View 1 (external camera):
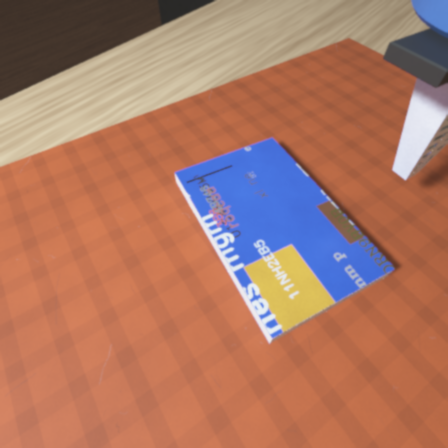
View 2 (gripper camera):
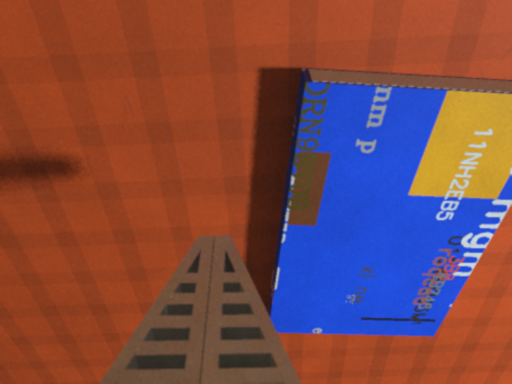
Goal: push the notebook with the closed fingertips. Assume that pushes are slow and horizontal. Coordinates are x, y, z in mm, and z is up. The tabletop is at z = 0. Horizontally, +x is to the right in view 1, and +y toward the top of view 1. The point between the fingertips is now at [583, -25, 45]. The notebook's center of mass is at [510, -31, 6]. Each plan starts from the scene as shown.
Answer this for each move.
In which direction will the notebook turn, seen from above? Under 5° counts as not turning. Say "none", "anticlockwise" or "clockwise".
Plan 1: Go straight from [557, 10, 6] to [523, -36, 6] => clockwise
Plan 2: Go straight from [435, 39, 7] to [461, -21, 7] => anticlockwise
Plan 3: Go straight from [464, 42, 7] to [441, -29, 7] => anticlockwise
